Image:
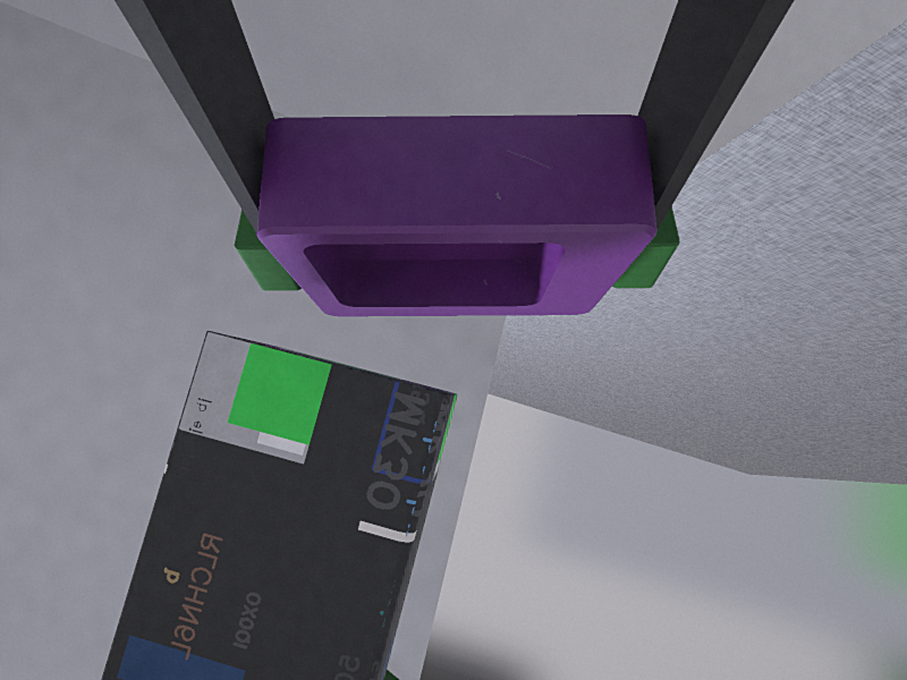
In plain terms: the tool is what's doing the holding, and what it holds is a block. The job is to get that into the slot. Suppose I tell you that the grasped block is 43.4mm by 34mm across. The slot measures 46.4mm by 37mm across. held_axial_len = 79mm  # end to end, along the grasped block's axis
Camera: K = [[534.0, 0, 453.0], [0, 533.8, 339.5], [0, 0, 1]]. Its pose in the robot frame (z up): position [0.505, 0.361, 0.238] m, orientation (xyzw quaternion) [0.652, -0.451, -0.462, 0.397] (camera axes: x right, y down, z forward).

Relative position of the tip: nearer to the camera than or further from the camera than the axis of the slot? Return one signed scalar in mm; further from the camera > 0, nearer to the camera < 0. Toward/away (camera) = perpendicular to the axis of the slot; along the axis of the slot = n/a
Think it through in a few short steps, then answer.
Tip at (348, 366), slot at (437, 280)
Gap along the axis ≈ 17.7 mm
Pushed straight in, it lands at (352, 281)
Its miss has a component of 3.6 px further from the camera
Scale that way ≈ 1.65 px/mm
Offset = 3.6 / 1.65 = 2.2 mm
=> 2.2

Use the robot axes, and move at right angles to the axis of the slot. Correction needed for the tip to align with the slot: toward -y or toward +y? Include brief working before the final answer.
Move to the right ≈ 17.3 mm, along [0.05, -0.97, -0.25]
Move further from the camera ≈ -2.2 mm, along [-1.00, -0.05, -0.01]
y: 17.3 × -0.97 + -2.2 × -0.05 = -16.7 mm
=> -y

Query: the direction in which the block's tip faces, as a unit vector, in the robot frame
[0.18, 0.02, -0.98]

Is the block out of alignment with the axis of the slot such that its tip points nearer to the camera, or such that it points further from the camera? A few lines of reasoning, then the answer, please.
If it were straight, the block would be seen about 80° from end-on
It's seen about 91° from end-on
Its back end leans 91 - 80 = 11° further from the camera, so its tip points nearer to the camera
=> Nearer

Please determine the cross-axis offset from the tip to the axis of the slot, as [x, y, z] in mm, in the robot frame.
[3.1, -16.6, -4.3]

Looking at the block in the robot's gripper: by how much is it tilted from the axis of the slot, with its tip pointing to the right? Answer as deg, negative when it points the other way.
14

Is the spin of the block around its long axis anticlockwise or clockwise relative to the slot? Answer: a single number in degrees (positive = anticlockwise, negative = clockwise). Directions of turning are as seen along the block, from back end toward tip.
1

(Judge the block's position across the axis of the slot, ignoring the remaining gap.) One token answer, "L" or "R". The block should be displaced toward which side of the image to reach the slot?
R

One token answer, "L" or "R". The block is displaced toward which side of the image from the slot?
L

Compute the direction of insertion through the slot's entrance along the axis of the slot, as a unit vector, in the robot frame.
[-0.01, 0.25, -0.97]

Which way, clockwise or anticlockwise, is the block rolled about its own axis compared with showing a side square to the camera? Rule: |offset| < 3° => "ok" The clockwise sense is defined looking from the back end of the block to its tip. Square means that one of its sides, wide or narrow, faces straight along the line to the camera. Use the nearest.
Anticlockwise

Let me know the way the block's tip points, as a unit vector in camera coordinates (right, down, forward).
[0.25, -0.96, 0.08]

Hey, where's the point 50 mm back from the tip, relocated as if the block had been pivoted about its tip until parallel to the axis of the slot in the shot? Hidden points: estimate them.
(336, 647)

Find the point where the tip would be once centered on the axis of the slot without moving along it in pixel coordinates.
(437, 365)

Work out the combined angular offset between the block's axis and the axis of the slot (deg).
17°
